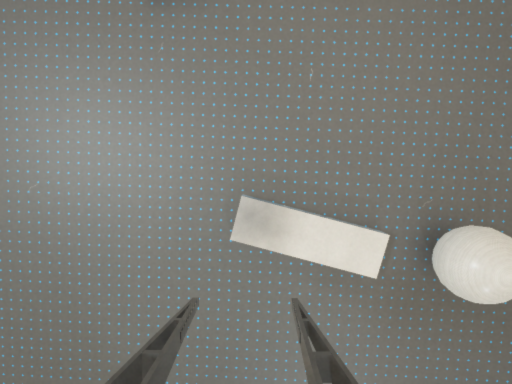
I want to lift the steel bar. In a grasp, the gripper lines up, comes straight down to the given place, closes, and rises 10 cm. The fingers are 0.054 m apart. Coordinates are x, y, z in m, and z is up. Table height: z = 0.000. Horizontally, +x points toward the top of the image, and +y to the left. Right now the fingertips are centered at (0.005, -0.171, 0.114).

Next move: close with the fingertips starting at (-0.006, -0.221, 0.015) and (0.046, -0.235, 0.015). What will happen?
It's held firmly, and lifts cleanly.
